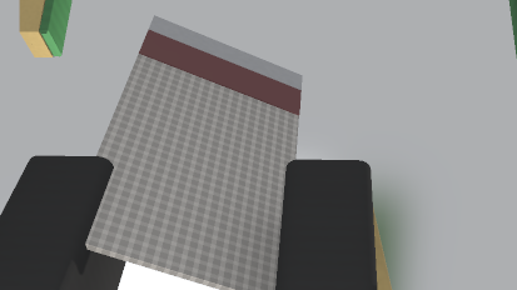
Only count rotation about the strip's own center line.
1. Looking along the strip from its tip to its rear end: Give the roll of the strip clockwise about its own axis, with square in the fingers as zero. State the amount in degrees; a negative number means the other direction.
-24
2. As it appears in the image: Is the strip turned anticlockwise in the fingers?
No
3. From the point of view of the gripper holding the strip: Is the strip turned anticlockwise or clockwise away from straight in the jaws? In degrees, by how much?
Clockwise, 24 degrees
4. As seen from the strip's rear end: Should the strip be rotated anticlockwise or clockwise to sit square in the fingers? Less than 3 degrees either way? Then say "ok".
Anticlockwise
